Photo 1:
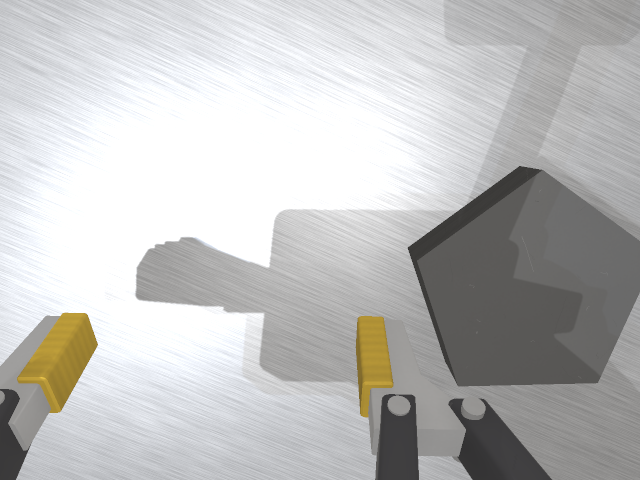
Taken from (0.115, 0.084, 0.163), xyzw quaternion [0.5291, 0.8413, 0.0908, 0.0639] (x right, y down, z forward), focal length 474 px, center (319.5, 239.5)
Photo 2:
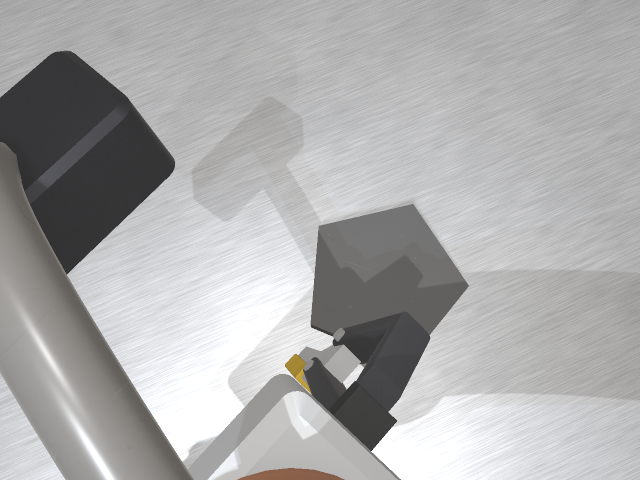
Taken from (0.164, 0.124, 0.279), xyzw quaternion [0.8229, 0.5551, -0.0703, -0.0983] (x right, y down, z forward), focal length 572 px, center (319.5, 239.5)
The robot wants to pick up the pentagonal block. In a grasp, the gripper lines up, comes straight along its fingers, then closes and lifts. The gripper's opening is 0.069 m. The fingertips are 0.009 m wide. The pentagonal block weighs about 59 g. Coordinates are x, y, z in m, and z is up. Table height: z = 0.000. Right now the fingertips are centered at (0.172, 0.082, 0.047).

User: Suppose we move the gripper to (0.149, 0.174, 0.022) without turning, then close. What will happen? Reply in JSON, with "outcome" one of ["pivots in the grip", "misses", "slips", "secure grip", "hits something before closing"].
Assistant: {"outcome": "misses"}

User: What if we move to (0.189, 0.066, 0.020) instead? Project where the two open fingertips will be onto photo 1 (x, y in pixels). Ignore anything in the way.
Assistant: (68, 317) and (281, 320)
